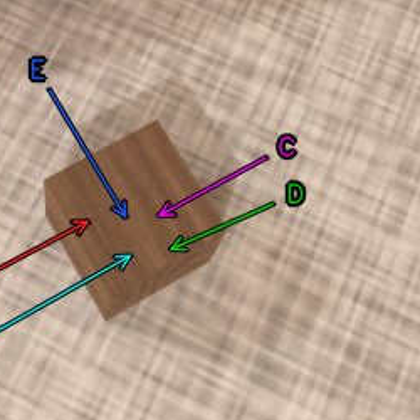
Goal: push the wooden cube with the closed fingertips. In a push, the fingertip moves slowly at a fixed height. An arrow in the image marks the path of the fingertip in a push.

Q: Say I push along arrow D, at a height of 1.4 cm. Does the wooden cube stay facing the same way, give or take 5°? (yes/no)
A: no
